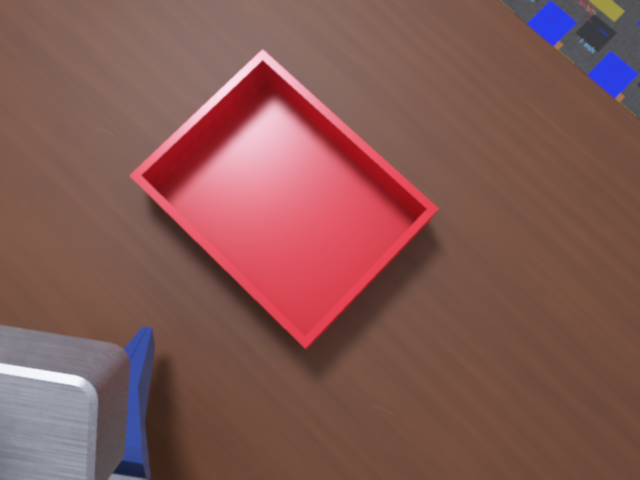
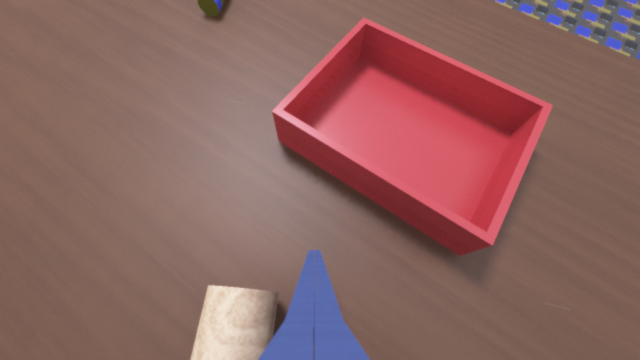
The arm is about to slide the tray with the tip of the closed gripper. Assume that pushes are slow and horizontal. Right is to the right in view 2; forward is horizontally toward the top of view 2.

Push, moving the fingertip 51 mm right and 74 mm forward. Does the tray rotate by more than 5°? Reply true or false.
false

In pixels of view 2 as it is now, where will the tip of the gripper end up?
[406, 124]

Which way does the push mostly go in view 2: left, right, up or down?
up

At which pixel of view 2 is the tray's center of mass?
[404, 129]

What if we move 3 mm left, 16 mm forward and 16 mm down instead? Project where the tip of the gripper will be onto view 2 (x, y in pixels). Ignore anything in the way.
[308, 233]

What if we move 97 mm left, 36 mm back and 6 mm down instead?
[73, 354]
